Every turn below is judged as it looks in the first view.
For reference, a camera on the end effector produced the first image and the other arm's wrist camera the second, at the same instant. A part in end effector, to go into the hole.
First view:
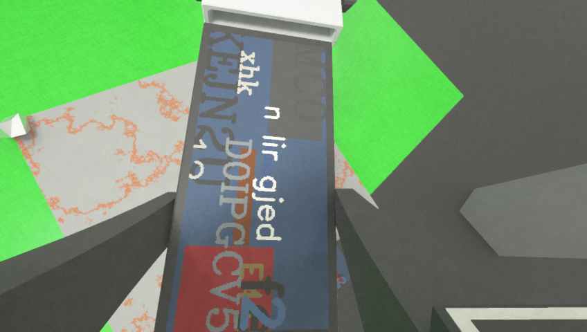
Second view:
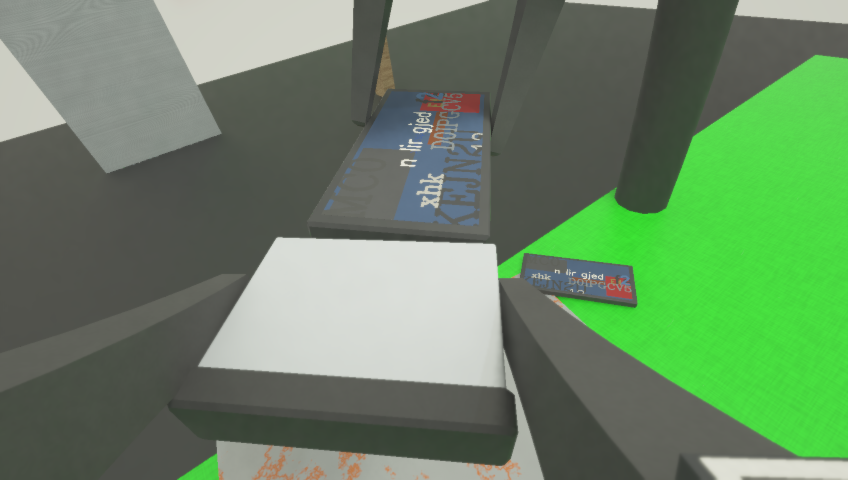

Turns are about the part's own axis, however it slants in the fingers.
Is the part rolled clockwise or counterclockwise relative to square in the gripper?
Clockwise
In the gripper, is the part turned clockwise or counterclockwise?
Clockwise
